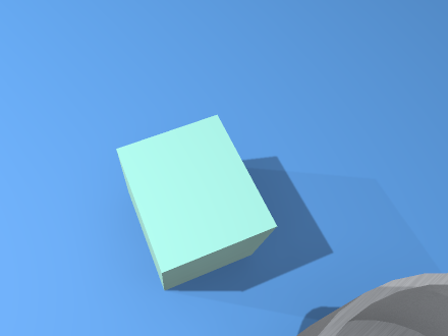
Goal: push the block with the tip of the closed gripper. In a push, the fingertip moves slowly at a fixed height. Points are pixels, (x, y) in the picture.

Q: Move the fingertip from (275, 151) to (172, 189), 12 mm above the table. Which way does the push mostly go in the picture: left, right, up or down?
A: left

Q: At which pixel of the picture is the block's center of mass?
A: (189, 206)

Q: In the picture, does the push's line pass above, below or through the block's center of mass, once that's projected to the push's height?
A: Above it

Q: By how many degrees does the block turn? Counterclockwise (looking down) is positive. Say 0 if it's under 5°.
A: 41
